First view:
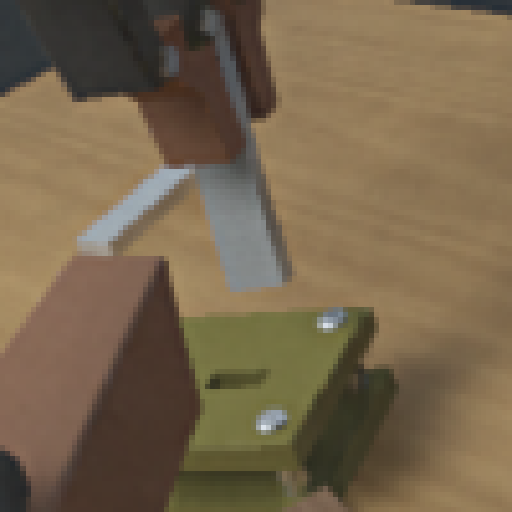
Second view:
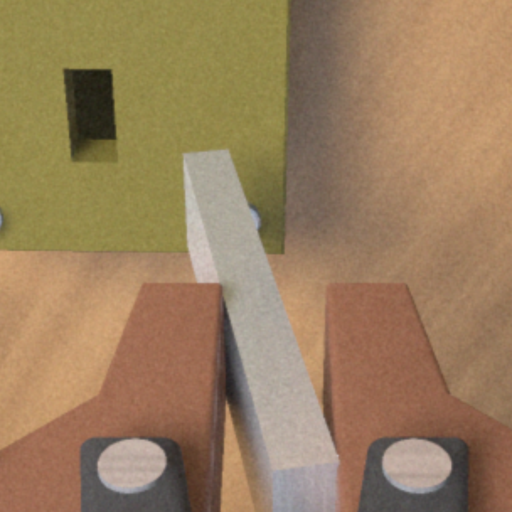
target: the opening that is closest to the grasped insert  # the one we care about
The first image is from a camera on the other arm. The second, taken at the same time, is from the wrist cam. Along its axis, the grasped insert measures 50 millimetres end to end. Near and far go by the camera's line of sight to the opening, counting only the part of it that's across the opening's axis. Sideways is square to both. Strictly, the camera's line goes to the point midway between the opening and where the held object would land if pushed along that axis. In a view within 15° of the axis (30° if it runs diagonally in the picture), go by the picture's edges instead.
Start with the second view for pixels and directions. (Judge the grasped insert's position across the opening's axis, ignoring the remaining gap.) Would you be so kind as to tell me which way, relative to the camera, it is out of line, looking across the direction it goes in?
Away from the camera

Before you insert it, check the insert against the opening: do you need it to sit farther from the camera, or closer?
Closer

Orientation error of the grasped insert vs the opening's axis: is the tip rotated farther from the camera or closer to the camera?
farther

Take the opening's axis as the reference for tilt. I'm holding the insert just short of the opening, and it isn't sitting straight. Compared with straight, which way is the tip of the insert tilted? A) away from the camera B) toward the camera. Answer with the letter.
A

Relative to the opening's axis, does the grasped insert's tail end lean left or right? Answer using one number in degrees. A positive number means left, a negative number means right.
-10

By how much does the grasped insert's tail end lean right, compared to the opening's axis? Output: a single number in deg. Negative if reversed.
10

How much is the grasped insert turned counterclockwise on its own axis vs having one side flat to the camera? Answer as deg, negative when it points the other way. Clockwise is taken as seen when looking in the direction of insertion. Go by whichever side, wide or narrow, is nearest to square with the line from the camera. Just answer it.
-13

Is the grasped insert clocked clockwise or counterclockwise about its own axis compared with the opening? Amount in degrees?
1° counterclockwise
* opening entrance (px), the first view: (236, 379)
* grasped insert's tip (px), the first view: (262, 283)
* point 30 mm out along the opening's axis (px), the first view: (181, 235)
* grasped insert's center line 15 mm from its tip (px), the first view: (239, 205)
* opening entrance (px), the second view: (91, 116)
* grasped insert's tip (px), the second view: (207, 198)
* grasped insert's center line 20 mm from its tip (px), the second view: (238, 300)
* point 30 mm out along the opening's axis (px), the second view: (50, 271)
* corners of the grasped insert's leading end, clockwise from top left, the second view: (183, 153), (228, 149), (230, 241), (187, 245)
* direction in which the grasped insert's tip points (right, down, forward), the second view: [-0.19, -0.51, 0.84]
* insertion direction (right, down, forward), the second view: [0.00, -0.56, 0.83]
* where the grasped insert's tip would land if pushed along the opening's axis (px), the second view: (212, 146)
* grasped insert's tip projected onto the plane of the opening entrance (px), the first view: (281, 335)

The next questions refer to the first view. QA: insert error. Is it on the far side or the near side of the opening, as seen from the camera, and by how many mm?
Far side, 9.3 mm

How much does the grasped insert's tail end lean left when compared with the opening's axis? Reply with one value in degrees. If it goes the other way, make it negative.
-3

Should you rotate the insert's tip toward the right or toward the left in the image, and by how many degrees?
Toward the right, 3°
